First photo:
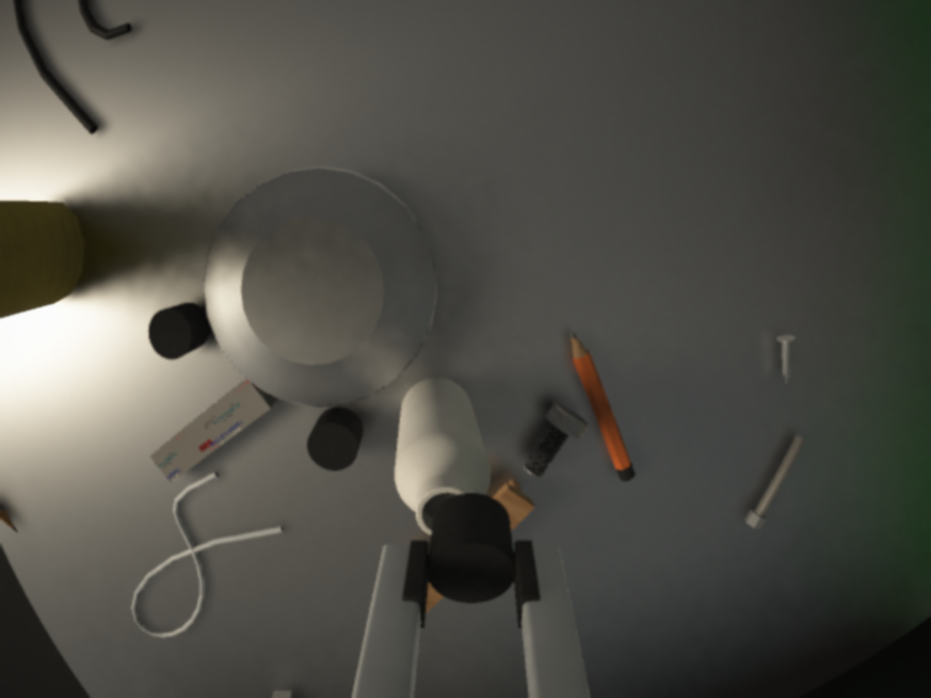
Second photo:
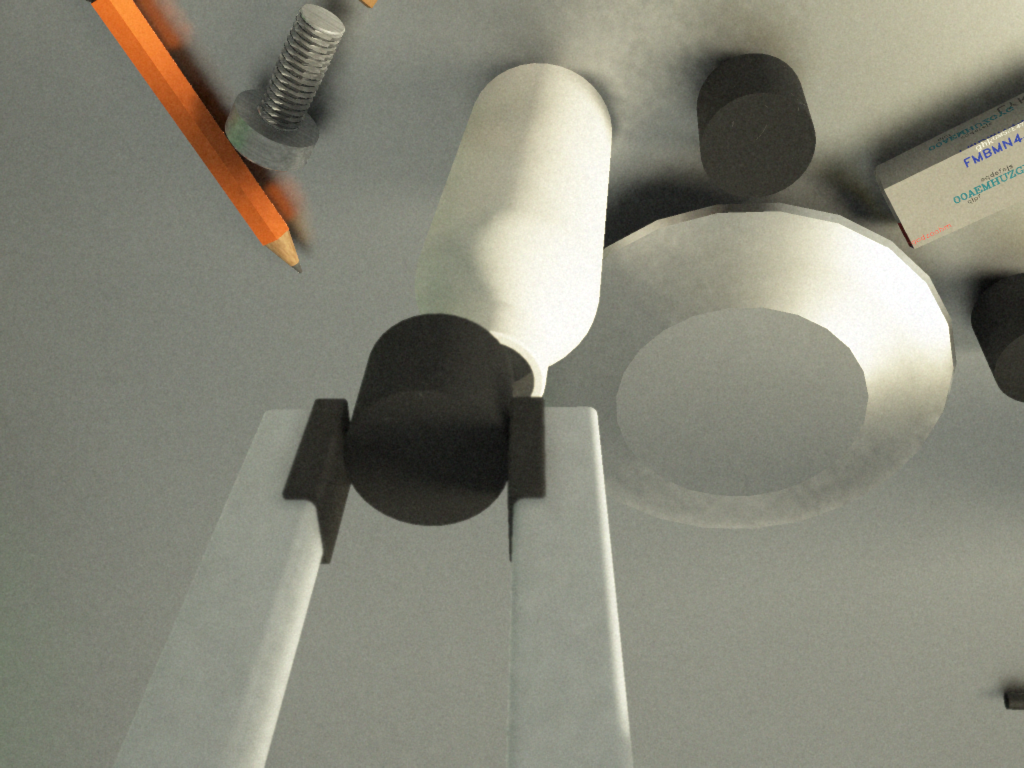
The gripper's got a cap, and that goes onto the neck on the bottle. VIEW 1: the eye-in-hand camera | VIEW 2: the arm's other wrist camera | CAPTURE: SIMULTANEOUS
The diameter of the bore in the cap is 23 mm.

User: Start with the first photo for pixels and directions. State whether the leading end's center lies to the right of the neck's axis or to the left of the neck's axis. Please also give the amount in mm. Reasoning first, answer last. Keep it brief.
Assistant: Leading end at [471, 523], neck at [446, 514]
Gap along the axis ≈ 3.0 mm
Pushed straight on, it lands at [470, 518]
Its miss has a component of 22.7 px to the right
Scale that way ≈ 2.92 px/mm
Offset = 22.7 / 2.92 = 7.8 mm
Answer: 7.8 mm right
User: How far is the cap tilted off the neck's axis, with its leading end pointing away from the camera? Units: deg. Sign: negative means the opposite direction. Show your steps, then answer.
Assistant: If it were straight, the cap would be seen about 33° from end-on
It's seen about 39° from end-on
Its rear end leans 39 - 33 = 6° further from the camera, so its leading end points nearer to the camera
Answer: -6
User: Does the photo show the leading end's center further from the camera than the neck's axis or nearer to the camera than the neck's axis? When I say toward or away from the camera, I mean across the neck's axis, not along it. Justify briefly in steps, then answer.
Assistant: The first photo: leading end at [471, 523], neck at [446, 514]
The second photo: leading end at [440, 377], neck at [487, 379]
Let g be the gap along the axis, d the offset away from the first photo's camera, and s the offset to the right in the first photo
s ≈ 7.8 mm
In the first photo it looks 3.9 mm out along the axis: 0.52 g + 0.85 d - 0.04 s = 3.9
In the second photo it looks 1.6 mm out along the axis: 0.63 g - 0.74 d + 0.24 s = 1.6
Solving: g = 3.1 mm, d = 3.0 mm
Answer: Further
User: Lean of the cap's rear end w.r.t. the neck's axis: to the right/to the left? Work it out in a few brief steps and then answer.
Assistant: Leading end at [471, 523]
20 mm back along its center line: [471, 563]
If it were straight, that would be at [477, 557]
The difference has a component of 7.2 px to the left
At about 3.28 px/mm, that's 7.2 / 3.28 = 2.2 mm
Its rear end leans asin(2.2 / 20) = 6° that way, so its leading end points to the right
Answer: Left
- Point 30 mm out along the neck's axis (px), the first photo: [452, 566]
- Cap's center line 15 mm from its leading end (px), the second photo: [432, 424]
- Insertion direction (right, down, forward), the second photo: [0.12, -0.62, 0.78]
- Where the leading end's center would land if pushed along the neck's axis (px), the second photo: [442, 367]
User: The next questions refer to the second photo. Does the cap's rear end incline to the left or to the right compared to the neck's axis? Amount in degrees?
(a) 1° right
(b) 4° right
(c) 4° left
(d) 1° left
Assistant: b
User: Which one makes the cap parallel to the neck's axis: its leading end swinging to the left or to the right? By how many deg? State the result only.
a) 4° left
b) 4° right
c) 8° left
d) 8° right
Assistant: b
